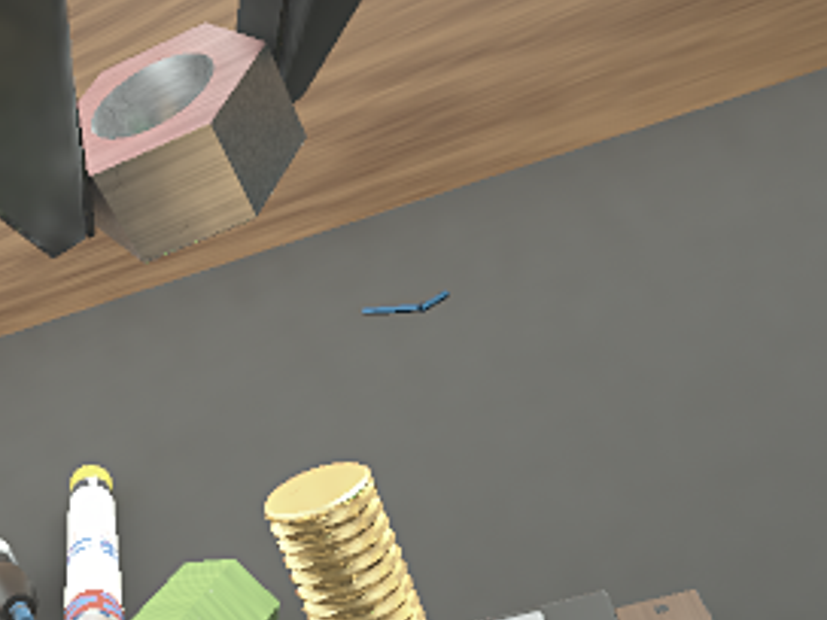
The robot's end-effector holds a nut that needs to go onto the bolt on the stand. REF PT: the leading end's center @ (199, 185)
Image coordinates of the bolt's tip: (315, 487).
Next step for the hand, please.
Swing the nut's upper end 6 deg to the right and 24 deg away from the viewer, pivoting on its leading end. Shift the nut 1.0 mm toward the viewer. Then guide it straight on.
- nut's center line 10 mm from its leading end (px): (152, 97)
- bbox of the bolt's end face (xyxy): [263, 461, 368, 515]
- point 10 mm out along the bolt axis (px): (281, 401)
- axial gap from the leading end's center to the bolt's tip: 32.7 mm
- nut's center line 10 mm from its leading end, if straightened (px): (158, 83)
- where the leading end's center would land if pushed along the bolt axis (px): (315, 483)
